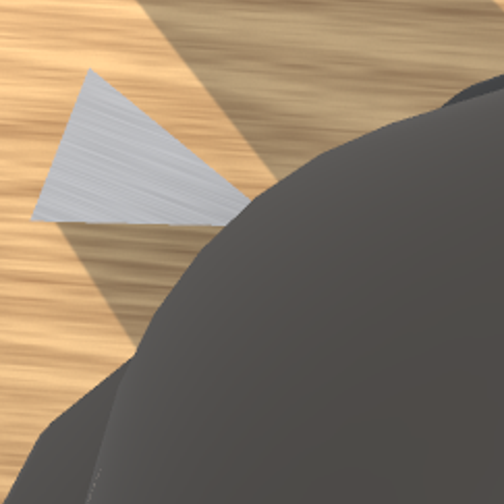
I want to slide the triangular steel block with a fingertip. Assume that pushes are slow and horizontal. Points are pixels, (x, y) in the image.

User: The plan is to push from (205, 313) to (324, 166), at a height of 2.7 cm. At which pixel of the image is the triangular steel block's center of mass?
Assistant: (136, 172)

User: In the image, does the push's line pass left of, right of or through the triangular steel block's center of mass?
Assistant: Right of it

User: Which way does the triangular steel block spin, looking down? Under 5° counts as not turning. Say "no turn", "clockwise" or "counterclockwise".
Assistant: counterclockwise
